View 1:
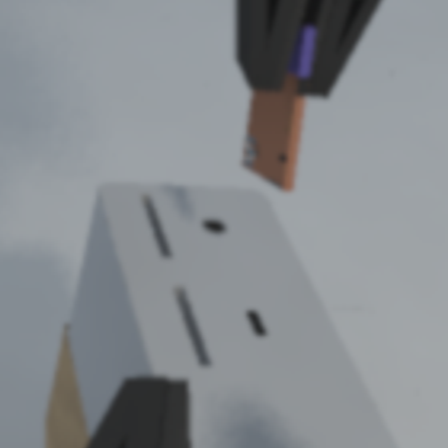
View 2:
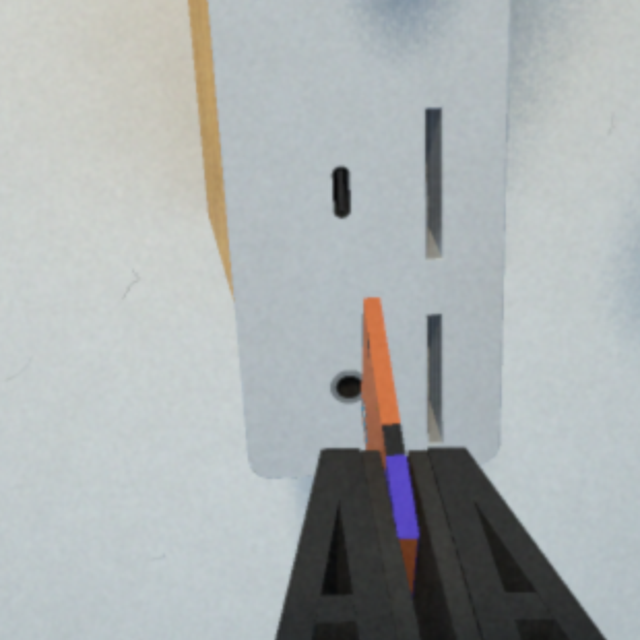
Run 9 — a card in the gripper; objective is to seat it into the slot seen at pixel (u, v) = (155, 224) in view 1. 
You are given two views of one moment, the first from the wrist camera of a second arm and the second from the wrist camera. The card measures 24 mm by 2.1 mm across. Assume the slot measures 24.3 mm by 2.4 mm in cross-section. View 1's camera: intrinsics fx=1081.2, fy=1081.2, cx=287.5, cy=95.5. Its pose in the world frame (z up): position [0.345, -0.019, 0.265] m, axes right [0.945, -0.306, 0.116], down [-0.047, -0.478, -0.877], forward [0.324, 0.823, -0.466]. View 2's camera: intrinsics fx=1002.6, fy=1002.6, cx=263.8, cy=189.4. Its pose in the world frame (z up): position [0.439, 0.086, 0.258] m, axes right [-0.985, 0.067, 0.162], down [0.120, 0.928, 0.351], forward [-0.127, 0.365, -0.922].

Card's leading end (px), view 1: (266, 178)
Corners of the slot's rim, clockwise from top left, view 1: (140, 194), (150, 194), (172, 257), (162, 256)
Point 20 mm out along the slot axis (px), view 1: (174, 148)
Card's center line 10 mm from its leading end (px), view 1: (272, 130)
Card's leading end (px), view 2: (370, 358)
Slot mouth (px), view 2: (435, 381)
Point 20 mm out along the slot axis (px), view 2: (459, 456)
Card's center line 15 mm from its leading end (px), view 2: (384, 457)
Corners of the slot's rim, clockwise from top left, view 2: (427, 315), (442, 314), (442, 443), (428, 444)
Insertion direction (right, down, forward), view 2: [-0.02, -0.36, 0.93]
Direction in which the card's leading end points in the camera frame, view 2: [-0.03, -0.66, 0.75]
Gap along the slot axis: 26.6 mm
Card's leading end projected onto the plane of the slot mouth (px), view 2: (349, 268)
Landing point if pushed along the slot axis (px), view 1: (235, 283)

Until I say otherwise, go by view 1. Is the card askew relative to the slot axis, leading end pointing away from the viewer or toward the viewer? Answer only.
Toward

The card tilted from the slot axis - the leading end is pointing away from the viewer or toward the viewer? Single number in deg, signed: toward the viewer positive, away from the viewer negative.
19

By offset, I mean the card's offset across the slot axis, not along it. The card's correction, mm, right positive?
-20.3 mm

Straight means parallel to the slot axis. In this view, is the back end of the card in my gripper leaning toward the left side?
Yes

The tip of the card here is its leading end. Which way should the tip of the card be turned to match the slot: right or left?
Left

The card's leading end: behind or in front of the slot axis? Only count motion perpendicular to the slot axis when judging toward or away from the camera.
In front

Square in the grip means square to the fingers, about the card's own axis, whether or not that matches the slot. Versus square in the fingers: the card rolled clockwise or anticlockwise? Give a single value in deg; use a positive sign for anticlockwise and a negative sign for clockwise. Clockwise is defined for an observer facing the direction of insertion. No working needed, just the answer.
4

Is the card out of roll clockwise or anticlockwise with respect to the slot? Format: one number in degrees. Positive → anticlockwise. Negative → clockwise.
0

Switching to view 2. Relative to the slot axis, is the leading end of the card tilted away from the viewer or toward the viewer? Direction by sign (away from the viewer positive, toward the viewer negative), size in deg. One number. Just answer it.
-20

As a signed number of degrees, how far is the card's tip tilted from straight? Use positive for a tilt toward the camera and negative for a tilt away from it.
+20°
